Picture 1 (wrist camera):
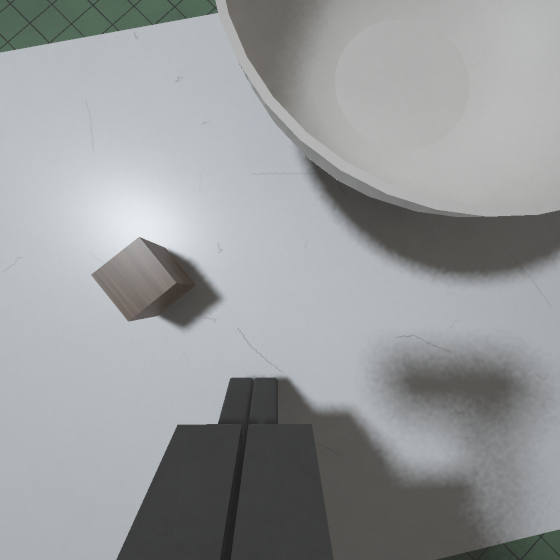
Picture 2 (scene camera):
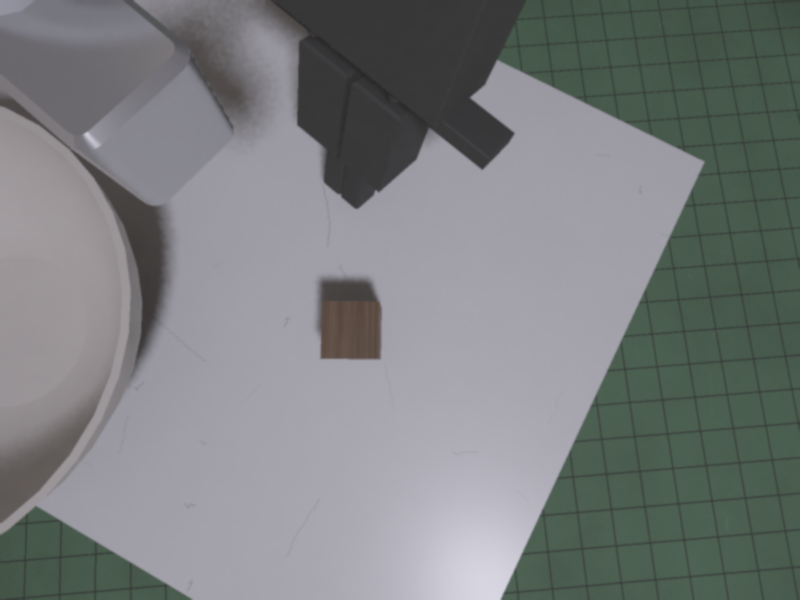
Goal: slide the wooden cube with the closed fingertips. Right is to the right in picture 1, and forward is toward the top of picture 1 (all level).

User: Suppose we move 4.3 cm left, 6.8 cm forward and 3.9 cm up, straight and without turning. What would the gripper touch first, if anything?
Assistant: Nothing

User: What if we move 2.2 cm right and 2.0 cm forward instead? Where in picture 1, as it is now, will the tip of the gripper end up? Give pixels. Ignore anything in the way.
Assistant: (301, 342)

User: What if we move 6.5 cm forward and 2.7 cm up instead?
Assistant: (248, 235)

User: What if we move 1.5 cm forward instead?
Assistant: (255, 354)

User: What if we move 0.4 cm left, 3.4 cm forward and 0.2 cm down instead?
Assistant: (246, 313)

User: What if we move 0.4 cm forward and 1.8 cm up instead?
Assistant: (250, 392)

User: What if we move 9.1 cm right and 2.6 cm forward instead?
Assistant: (444, 330)
